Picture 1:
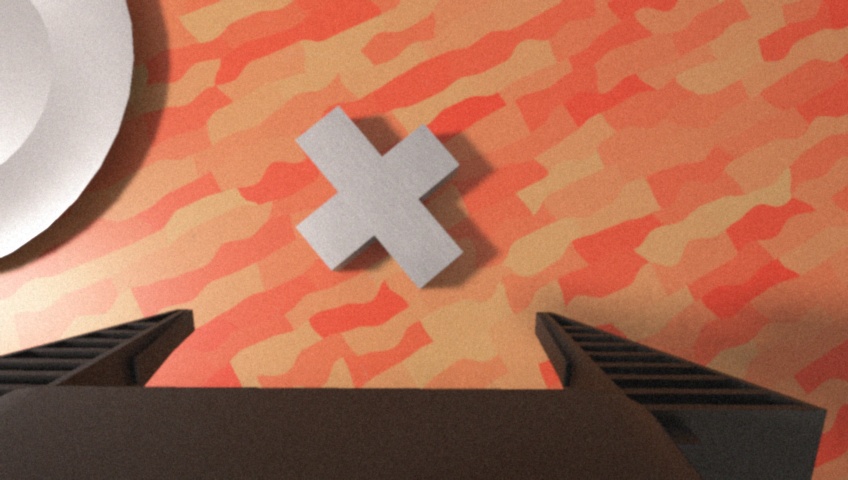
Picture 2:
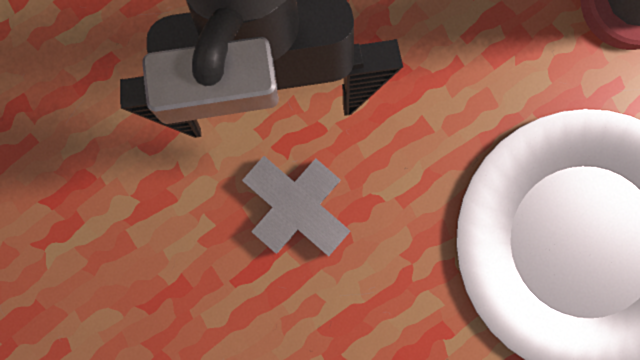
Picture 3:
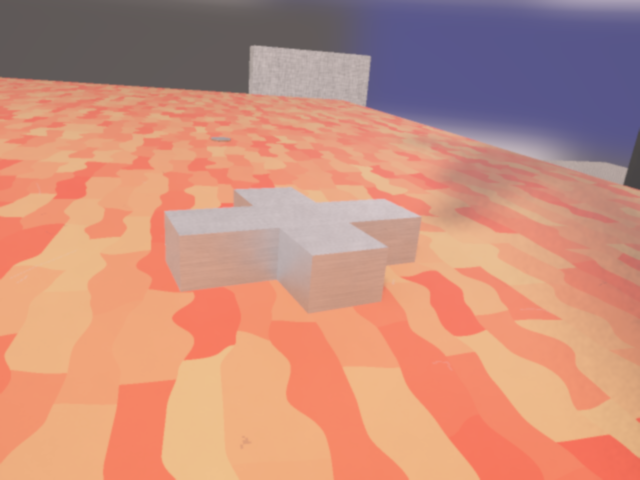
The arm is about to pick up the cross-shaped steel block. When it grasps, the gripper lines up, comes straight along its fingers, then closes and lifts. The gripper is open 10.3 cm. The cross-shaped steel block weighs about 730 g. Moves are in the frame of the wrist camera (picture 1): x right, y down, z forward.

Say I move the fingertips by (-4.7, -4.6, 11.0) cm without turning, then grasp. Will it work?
No.
